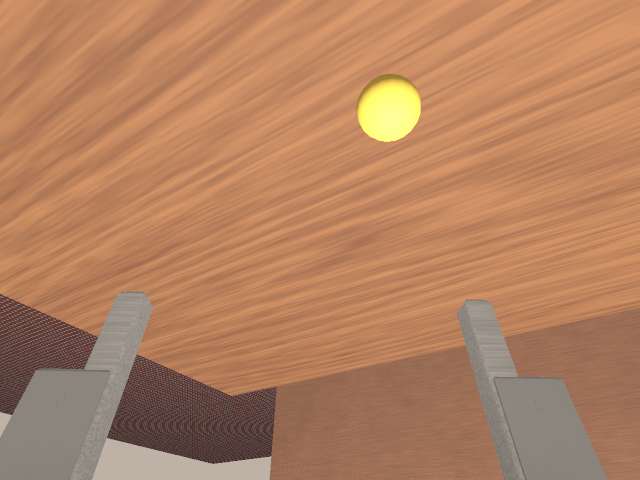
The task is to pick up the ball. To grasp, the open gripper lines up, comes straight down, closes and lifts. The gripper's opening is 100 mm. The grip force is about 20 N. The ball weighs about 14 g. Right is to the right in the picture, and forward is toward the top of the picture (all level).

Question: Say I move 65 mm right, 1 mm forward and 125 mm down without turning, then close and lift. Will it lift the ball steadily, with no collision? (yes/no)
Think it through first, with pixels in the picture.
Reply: Open fingertips: [339, 102] and [517, 109]
Their height above the table: 18 mm
Way in: clear.
The fingers overlap it by 17 mm from their tips.
Width at the pads: 34 mm
Once gripped, the pads press on it about 10° from head-on.
Weight: about 14 g
Center of mass: [388, 108], 3 mm horizontally from the middle of where it's gripped
The pads can hold that.
Answer: yes

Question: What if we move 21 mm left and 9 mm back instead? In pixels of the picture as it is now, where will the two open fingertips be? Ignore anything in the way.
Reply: [100, 311] and [391, 317]

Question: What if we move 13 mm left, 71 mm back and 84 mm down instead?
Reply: [212, 243] and [371, 248]

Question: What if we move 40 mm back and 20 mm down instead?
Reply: [197, 307] and [421, 312]

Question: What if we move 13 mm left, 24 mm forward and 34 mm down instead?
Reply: [119, 171] and [416, 181]

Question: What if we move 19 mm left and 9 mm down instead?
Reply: [104, 272] and [397, 280]

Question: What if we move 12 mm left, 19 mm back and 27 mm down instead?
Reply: [160, 265] and [401, 271]

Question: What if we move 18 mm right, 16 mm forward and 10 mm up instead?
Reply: [186, 296] and [551, 304]
